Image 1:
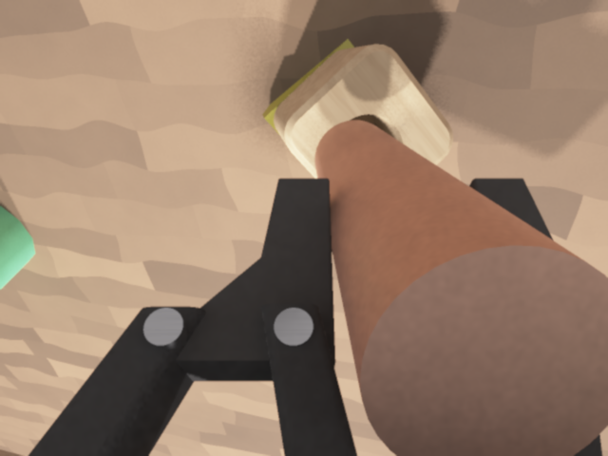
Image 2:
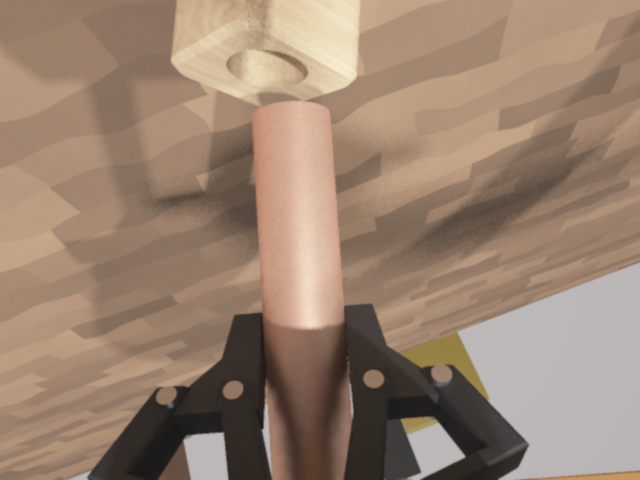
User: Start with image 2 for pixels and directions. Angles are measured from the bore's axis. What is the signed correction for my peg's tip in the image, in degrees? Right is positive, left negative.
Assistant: 7.1°

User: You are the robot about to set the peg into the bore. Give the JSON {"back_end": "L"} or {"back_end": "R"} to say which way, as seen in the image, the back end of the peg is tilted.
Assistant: {"back_end": "R"}

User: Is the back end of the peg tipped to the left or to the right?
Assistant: right

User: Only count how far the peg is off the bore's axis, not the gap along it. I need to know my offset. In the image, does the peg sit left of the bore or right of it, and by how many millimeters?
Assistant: Right of it, 7.3 mm
